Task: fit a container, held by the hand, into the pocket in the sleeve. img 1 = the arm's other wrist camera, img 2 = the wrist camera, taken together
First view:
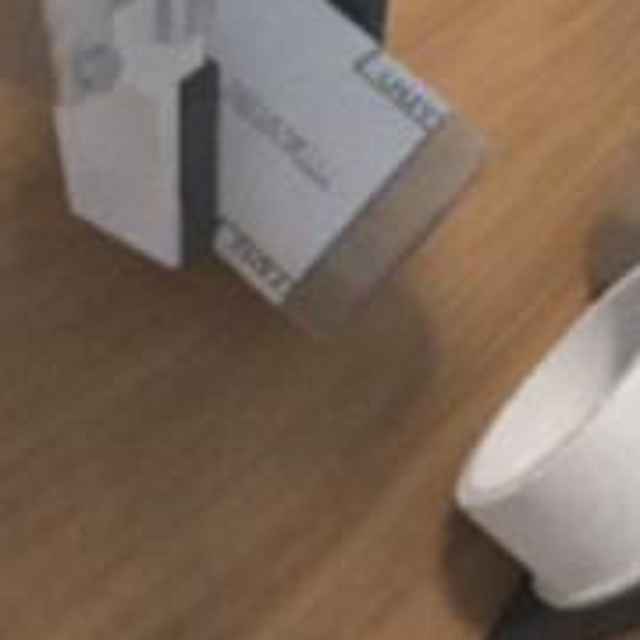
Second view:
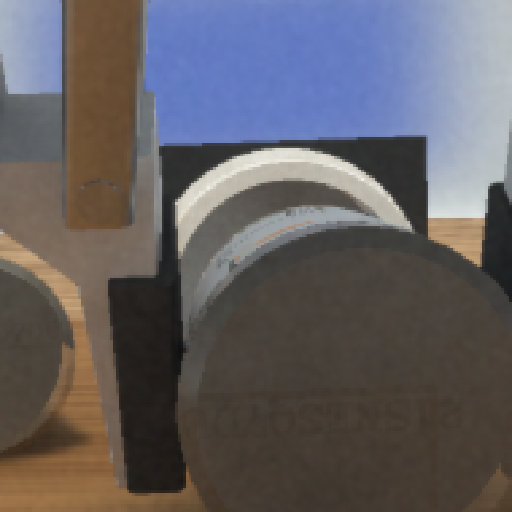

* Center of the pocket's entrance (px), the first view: (571,376)
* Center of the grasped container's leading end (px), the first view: (411,249)
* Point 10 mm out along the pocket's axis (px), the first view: (520,330)
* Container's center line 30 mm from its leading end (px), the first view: (255,109)
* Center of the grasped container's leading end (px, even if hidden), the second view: (313,331)
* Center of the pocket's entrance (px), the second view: (292,299)
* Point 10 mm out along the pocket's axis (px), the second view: (296,306)
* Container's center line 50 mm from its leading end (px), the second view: (354,399)
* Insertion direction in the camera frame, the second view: [-0.02, -0.15, 0.99]
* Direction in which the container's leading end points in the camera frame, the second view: [-0.02, -0.15, 0.99]
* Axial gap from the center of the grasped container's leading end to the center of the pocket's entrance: 29.4 mm
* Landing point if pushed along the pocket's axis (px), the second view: (299,306)
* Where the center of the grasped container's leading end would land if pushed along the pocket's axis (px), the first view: (562,385)
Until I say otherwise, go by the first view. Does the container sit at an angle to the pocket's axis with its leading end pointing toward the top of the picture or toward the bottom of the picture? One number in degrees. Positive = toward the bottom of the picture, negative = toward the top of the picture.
0
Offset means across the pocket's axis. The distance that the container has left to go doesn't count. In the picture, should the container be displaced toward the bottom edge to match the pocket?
No
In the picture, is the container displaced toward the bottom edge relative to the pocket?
Yes
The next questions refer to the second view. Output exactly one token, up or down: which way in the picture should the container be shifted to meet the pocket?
up
